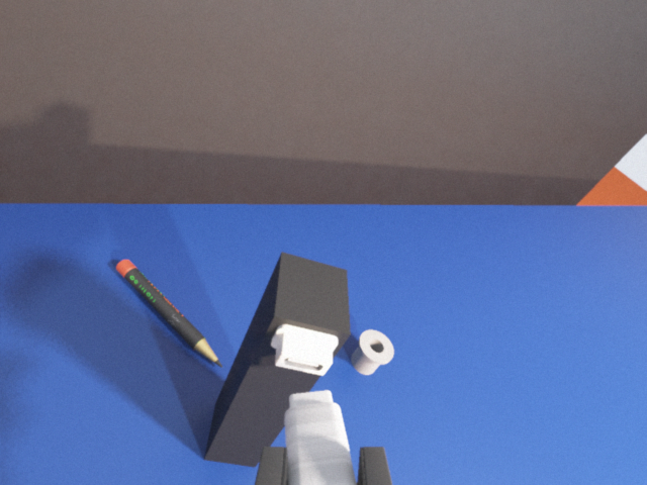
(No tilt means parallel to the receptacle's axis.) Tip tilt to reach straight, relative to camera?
20° toward the camera.
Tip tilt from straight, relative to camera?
20° away from the camera.
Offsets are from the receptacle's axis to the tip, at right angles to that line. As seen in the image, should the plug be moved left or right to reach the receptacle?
Left
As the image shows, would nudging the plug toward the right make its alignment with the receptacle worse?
Yes
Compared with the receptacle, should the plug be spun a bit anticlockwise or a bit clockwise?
clockwise
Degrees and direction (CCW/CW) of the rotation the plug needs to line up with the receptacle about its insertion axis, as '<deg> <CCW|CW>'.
21 CW
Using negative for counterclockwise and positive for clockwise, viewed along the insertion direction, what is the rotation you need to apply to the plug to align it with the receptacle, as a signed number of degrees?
+21°
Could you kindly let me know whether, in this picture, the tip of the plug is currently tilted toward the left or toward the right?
The tip is tilted toward the left.
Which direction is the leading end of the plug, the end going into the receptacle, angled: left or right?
left
